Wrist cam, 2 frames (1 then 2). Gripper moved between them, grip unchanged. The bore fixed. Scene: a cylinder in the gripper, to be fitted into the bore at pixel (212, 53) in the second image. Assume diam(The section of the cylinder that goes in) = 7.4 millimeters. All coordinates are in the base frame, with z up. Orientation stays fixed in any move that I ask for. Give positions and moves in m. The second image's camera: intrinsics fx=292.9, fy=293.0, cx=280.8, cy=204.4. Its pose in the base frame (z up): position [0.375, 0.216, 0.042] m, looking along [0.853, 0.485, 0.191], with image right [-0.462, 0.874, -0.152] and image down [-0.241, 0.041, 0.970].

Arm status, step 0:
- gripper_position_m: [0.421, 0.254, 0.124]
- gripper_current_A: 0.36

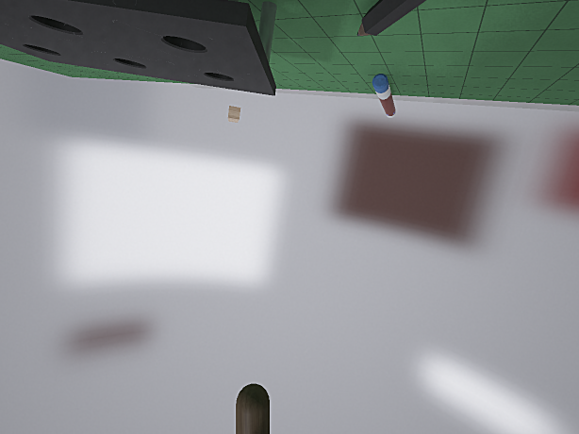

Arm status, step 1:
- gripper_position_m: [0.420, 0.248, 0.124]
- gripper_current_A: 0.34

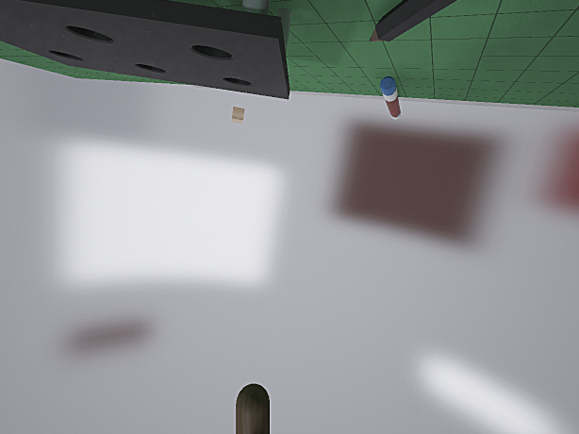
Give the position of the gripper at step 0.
[0.421, 0.254, 0.124]
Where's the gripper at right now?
[0.420, 0.248, 0.124]
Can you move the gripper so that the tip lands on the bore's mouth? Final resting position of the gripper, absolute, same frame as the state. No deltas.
[0.442, 0.237, 0.054]
